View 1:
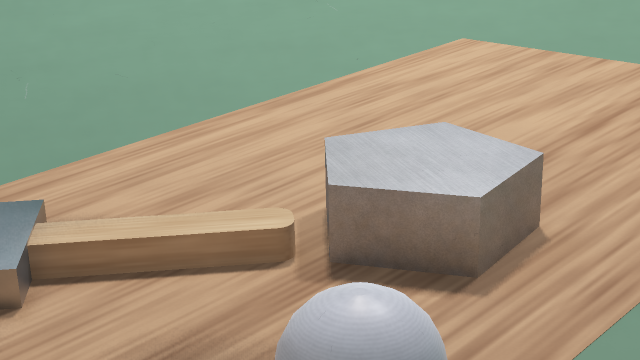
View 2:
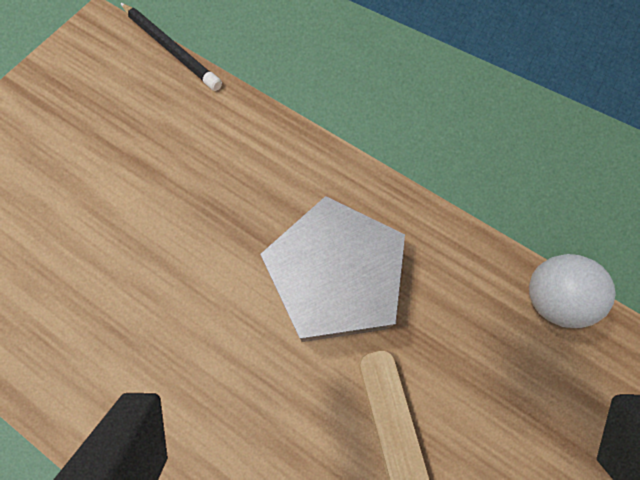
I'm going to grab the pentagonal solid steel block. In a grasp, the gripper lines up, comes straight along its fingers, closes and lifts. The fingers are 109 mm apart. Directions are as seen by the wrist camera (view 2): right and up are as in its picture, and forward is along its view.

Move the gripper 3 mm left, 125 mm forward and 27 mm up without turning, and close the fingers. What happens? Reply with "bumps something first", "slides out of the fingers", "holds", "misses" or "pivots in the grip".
holds

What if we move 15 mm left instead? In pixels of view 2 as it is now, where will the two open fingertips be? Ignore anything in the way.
[102, 428] and [542, 429]
